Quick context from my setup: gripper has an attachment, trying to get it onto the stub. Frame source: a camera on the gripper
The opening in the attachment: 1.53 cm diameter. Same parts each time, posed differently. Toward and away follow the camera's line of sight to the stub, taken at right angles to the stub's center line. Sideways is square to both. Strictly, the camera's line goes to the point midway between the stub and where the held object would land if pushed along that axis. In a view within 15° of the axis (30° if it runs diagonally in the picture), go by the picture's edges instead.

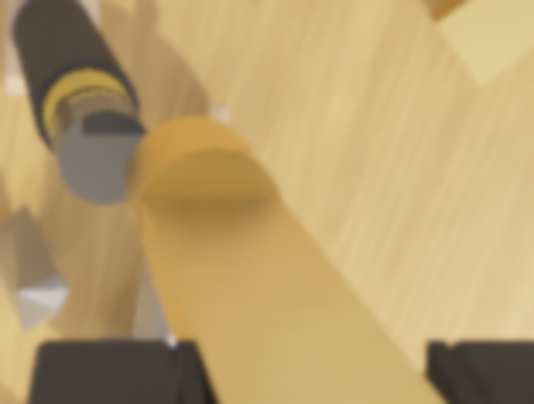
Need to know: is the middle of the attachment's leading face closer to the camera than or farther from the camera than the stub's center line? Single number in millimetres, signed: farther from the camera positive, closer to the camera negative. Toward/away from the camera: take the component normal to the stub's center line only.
5.6
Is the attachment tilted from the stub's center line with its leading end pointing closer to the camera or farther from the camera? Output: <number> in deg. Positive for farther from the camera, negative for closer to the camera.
-2
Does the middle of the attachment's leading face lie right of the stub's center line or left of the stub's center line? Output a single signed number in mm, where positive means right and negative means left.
9.0
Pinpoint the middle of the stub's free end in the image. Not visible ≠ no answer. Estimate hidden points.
x=106, y=158
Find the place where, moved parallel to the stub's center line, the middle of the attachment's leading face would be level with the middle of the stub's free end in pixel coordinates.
x=178, y=162
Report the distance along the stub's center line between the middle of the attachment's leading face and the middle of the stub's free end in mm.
10.9 mm

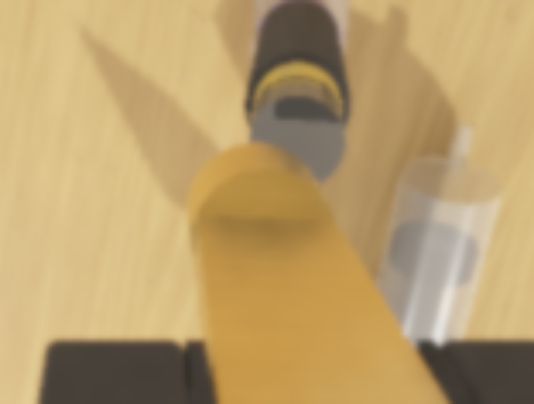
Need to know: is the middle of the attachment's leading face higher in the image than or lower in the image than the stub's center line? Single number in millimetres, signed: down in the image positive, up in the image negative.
6.8
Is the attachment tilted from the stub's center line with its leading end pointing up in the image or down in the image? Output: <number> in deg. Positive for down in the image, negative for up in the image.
0
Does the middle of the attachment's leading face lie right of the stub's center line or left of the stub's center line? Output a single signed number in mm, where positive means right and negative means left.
-5.6
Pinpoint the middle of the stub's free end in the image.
x=296, y=143
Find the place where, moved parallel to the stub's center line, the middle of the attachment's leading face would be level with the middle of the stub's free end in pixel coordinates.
x=256, y=187
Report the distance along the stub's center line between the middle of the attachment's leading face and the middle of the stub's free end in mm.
Hard to tell from nearly end-on: roughly 0 to 17 mm. A look from the side would settle it.

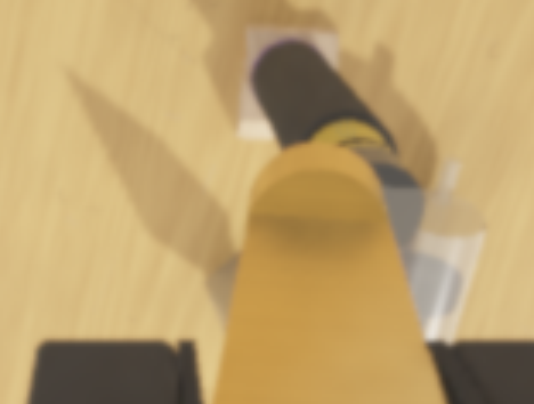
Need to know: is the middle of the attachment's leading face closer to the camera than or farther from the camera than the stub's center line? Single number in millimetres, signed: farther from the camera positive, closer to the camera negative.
-8.5
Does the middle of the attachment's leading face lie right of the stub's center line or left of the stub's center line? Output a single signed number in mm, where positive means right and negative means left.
-7.4
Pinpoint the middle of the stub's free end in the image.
x=376, y=209
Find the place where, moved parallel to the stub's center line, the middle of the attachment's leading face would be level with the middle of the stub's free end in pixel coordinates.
x=304, y=187
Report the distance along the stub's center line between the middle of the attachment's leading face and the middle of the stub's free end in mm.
11.9 mm

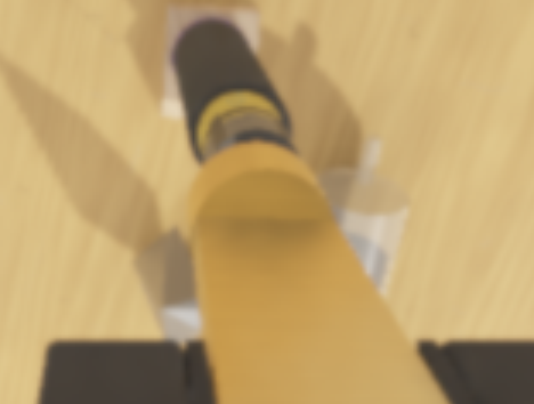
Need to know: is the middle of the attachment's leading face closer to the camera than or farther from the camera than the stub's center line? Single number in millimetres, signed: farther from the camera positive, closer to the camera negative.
0.6
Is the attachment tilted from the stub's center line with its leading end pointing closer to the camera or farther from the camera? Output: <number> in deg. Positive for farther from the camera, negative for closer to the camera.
0
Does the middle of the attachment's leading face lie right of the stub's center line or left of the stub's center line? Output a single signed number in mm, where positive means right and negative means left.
-1.9
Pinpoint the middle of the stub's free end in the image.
x=256, y=175
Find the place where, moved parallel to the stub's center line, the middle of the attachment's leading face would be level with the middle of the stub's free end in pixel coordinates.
x=245, y=183
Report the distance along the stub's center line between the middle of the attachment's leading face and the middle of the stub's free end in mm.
Hard to tell from nearly end-on: roughly 0 to 19 mm. A look from the side would settle it.

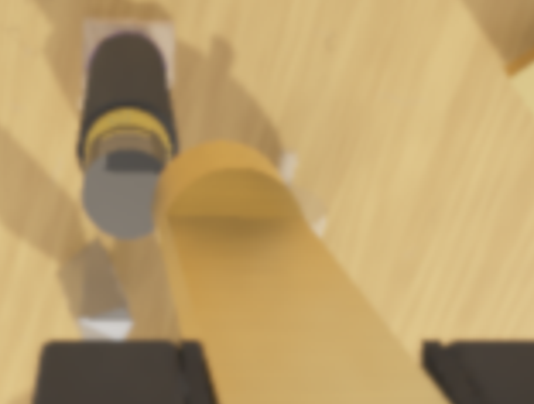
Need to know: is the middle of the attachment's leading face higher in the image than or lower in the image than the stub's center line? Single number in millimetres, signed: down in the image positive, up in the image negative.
-2.2
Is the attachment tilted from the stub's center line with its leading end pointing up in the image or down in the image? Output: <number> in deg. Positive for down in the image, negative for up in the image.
0
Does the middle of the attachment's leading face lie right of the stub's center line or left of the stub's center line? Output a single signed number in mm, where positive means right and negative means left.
12.6
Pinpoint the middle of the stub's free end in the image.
x=127, y=194
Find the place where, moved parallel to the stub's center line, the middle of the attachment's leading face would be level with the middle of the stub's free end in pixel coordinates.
x=212, y=180
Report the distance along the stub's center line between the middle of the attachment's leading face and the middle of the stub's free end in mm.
Hard to tell from nearly end-on: roughly 0 to 20 mm. A look from the side would settle it.

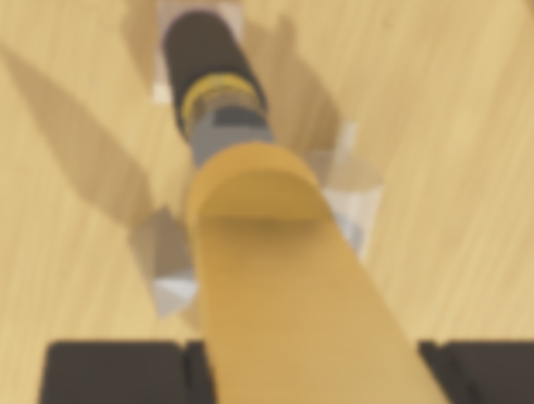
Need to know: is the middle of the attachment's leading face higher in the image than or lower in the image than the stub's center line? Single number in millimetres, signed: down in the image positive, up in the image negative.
0.0
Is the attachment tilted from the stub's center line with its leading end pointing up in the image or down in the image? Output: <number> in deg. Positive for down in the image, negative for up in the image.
0
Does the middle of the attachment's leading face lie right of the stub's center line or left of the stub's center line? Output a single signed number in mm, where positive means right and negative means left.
0.0
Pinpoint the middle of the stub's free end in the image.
x=232, y=146
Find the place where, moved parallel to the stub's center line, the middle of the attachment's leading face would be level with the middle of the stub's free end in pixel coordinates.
x=232, y=146
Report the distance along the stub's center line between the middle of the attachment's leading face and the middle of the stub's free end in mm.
Hard to tell from nearly end-on: roughly 21 to 45 mm. A look from the side would settle it.

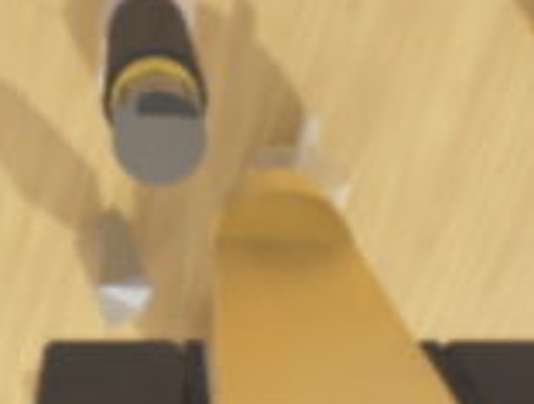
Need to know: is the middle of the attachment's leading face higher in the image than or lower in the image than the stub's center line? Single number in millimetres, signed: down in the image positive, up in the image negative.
11.1
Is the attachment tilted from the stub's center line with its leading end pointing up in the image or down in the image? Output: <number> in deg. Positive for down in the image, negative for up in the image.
4
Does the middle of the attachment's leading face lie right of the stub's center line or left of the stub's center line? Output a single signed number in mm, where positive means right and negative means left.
16.2
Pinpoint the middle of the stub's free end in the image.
x=158, y=139
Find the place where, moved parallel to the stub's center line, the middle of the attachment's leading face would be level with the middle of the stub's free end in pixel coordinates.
x=267, y=212
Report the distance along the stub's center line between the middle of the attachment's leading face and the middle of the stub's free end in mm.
Hard to tell from nearly end-on: roughly 0 to 17 mm. A look from the side would settle it.

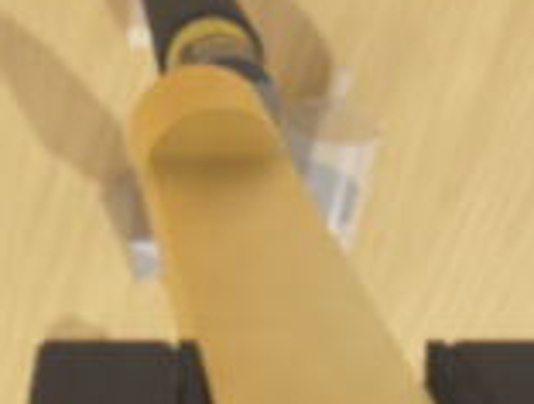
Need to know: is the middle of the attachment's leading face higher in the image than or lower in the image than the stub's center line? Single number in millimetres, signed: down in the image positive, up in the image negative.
0.4
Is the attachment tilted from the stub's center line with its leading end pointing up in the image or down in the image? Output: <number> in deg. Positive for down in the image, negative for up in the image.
-8
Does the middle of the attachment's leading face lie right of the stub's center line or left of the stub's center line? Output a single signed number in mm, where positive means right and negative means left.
-5.6
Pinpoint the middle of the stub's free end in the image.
x=228, y=104
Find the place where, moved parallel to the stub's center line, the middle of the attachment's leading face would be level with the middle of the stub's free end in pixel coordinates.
x=189, y=107
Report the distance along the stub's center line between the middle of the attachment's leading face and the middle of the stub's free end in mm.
Hard to tell from nearly end-on: roughly 0 to 18 mm. A look from the side would settle it.
